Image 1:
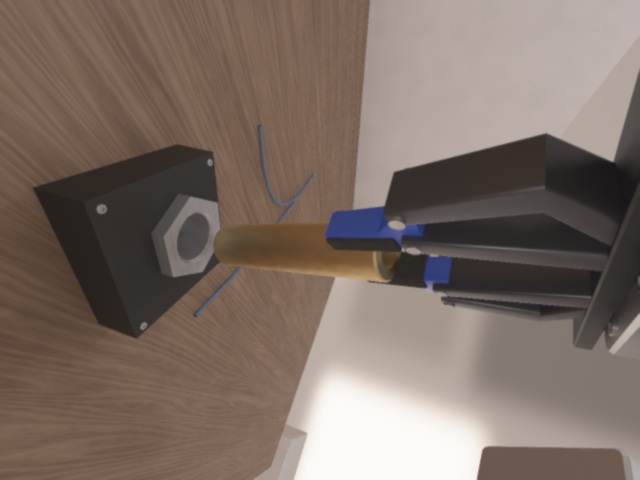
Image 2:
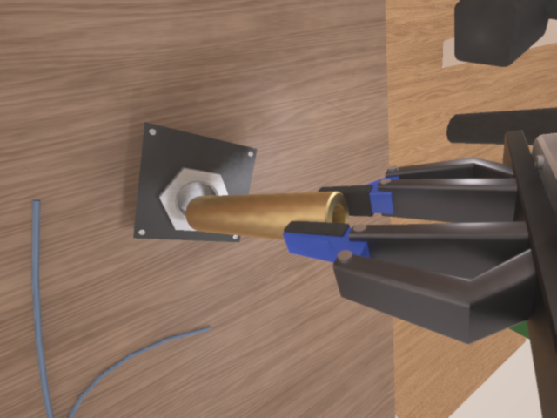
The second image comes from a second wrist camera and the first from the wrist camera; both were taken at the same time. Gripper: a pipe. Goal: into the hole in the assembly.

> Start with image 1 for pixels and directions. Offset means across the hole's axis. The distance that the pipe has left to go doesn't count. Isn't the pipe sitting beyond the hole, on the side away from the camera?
Yes
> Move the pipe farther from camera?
No
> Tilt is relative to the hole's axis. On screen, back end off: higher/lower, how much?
Higher, 8°
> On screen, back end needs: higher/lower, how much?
Lower, 8°
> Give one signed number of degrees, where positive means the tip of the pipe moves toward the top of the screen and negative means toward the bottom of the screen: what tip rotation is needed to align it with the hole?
8
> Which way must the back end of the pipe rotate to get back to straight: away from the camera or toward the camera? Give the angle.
Away from the camera, 27°
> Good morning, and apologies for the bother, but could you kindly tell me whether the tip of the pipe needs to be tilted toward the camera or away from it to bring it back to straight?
Toward
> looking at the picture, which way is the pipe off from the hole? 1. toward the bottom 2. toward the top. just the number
2
